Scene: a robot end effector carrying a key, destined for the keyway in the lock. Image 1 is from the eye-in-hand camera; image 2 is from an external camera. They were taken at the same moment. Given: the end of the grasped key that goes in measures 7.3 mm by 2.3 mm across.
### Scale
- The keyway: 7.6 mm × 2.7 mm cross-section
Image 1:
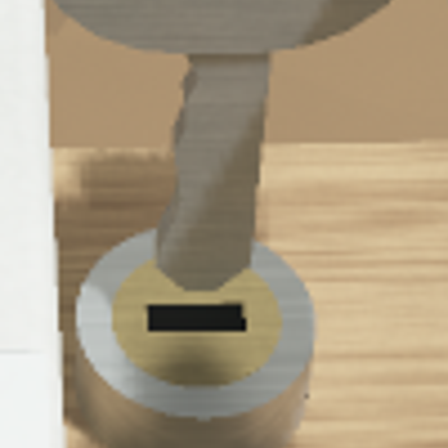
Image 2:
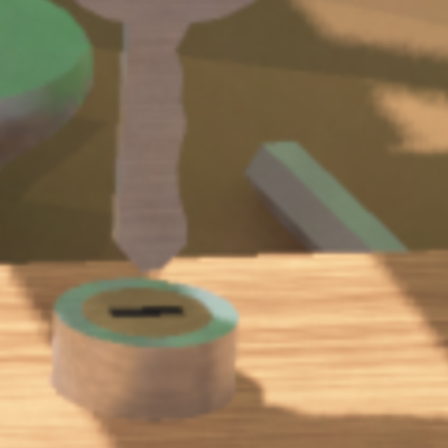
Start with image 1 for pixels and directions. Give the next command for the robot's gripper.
It's lined up and straight, so push it straight in.

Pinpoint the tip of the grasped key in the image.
[199, 279]

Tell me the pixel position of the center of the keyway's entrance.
[196, 318]

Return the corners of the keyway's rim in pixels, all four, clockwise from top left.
[146, 305], [243, 303], [246, 330], [148, 332]

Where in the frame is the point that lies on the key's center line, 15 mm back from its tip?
[209, 148]

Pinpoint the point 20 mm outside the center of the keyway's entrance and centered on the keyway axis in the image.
[210, 146]

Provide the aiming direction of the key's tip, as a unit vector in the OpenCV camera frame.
[-0.01, 0.76, 0.65]

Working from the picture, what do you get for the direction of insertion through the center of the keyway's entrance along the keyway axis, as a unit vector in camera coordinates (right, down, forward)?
[-0.01, 0.76, 0.65]

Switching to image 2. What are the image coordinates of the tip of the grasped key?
[148, 267]

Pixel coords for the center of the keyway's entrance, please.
[146, 312]

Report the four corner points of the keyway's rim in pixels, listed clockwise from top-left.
[106, 308], [180, 306], [186, 315], [112, 318]

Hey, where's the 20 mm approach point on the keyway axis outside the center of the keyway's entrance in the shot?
[156, 126]

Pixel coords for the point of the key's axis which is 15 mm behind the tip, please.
[156, 128]

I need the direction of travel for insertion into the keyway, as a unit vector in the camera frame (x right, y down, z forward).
[-0.03, 0.96, 0.27]

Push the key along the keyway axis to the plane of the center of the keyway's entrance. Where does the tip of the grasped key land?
[146, 311]

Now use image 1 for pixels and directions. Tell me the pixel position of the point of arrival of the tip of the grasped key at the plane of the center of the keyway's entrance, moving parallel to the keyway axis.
[196, 319]
